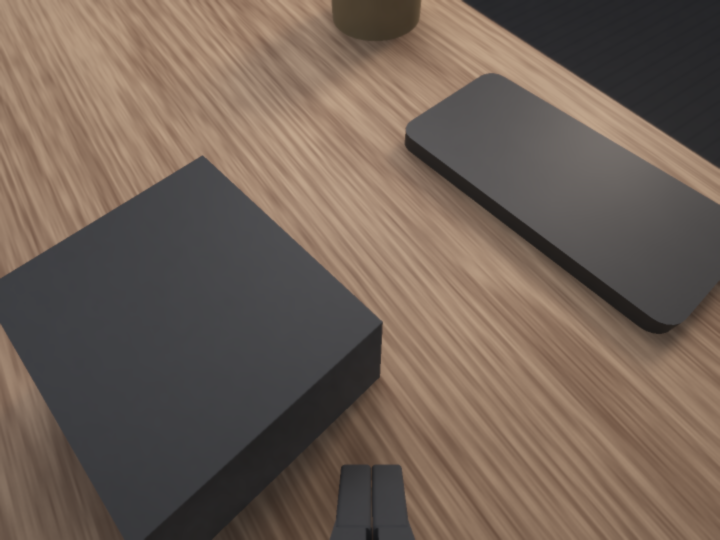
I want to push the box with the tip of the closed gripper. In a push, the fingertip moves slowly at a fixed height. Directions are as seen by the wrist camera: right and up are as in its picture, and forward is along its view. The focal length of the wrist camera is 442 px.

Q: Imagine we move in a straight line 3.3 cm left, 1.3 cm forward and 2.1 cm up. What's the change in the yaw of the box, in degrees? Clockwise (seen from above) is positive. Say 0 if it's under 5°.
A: 0

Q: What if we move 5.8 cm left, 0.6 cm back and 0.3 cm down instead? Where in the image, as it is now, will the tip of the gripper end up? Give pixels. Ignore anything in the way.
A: (194, 501)

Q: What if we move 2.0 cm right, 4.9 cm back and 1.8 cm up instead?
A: (462, 503)
